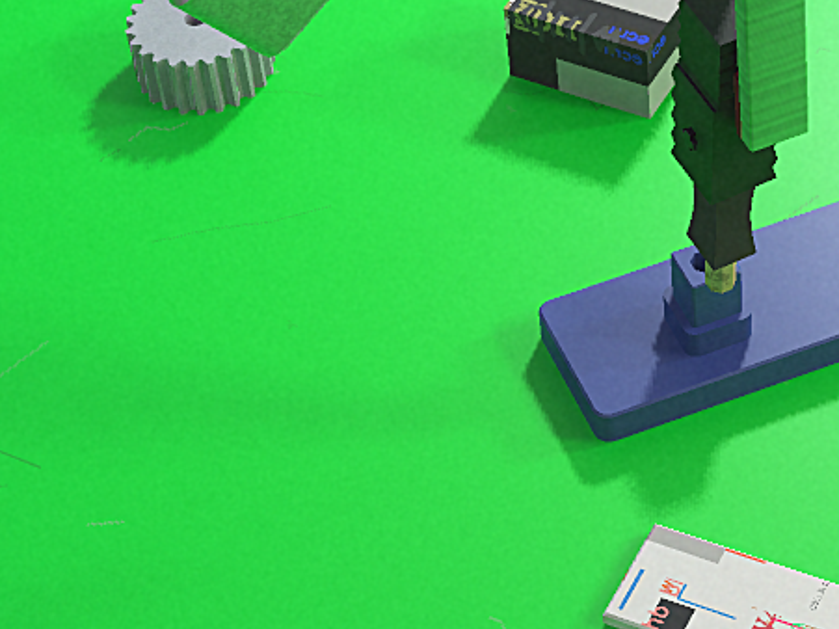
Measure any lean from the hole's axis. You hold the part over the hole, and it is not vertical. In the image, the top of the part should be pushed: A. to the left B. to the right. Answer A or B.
A
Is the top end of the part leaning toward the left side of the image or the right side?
Right side
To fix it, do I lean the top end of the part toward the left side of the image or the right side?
Left side
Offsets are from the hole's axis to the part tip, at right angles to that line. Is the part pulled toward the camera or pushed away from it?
pulled
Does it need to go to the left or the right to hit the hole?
left
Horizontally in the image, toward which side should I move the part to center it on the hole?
The left.
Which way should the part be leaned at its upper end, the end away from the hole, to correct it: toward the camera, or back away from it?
Back away from it
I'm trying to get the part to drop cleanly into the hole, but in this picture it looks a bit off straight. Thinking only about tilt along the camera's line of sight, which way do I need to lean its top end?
Away from the camera
